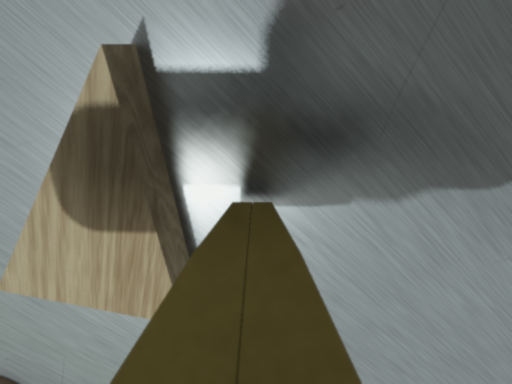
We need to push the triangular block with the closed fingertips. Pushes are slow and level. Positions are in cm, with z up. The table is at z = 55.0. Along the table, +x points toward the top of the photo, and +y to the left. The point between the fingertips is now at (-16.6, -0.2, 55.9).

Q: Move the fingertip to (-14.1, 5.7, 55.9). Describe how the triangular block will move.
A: It slides, and turns counterclockwise by about 40° (seen from above).

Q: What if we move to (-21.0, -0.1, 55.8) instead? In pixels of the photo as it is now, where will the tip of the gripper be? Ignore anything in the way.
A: (250, 303)
